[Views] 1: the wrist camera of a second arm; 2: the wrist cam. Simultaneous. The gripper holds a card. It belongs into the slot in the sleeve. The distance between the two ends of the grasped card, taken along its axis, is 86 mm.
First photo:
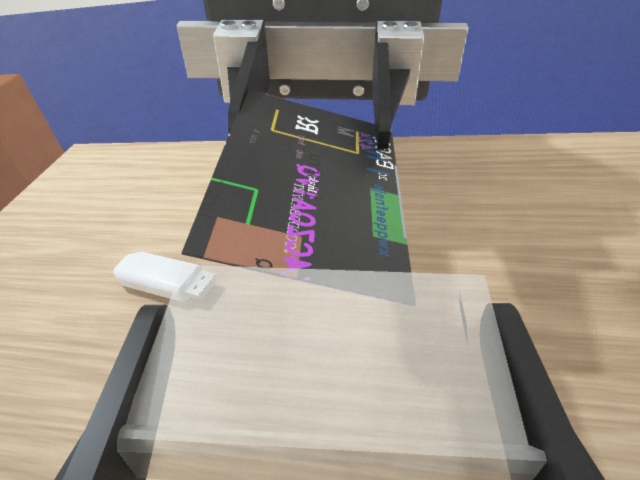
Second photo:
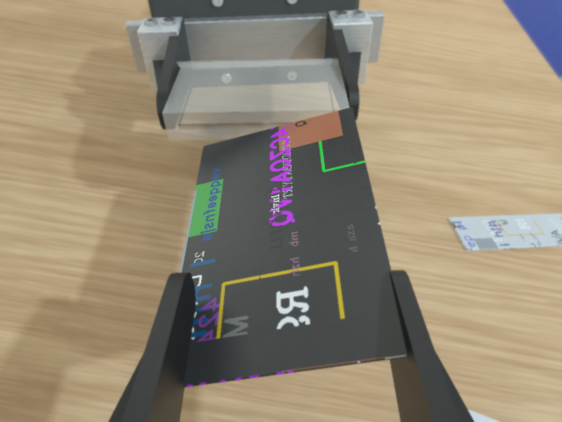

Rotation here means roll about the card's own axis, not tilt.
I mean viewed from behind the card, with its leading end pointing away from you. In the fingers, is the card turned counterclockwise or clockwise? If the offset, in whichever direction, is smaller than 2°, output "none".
Counterclockwise
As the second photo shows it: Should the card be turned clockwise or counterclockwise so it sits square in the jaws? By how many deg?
Clockwise, 15.8°
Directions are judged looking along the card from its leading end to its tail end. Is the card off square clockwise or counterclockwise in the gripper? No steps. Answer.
Clockwise
